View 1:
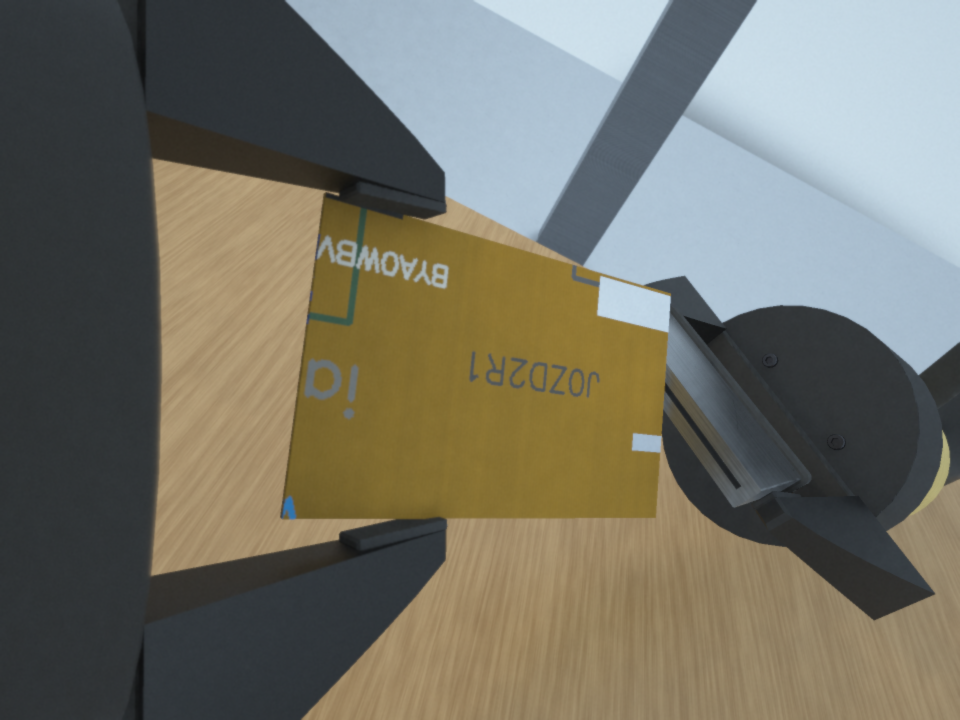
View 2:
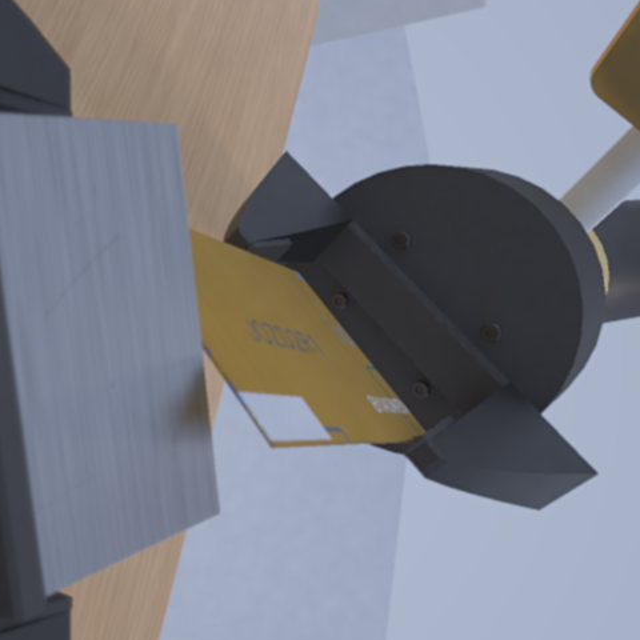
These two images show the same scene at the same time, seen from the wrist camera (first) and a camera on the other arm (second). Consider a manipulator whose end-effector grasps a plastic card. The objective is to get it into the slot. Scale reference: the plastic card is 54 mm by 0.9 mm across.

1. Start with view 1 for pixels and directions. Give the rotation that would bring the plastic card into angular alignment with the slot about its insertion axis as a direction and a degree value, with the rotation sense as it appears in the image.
anticlockwise 39 deg
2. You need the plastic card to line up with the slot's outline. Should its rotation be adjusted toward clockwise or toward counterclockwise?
It should be adjusted toward counterclockwise.
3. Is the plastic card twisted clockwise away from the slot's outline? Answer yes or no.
Yes
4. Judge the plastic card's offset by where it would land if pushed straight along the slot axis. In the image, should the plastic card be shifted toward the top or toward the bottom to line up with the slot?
Toward the top
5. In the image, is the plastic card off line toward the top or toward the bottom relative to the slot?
Toward the bottom
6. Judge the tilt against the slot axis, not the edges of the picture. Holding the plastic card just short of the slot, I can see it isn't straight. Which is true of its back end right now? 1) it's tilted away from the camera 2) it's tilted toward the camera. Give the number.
1
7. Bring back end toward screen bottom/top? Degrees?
Toward screen bottom, 3°
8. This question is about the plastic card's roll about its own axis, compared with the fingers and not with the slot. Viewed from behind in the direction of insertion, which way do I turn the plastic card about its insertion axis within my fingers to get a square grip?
Clockwise
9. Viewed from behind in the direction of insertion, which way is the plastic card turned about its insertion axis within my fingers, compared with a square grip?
Anticlockwise
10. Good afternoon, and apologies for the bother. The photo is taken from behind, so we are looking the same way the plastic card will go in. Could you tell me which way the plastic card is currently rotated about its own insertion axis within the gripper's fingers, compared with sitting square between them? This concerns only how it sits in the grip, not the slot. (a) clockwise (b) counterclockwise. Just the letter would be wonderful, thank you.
b
